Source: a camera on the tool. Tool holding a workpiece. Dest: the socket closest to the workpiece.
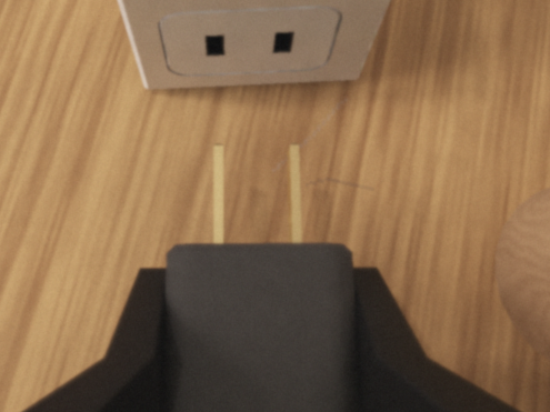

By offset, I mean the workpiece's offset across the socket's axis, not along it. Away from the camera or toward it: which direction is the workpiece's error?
Toward the camera.
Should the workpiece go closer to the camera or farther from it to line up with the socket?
Farther
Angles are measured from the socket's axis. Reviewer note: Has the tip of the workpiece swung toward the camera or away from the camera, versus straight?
The tip has swung 5° toward the camera.
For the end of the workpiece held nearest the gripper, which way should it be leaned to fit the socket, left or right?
right
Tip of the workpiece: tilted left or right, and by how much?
Right by 3°
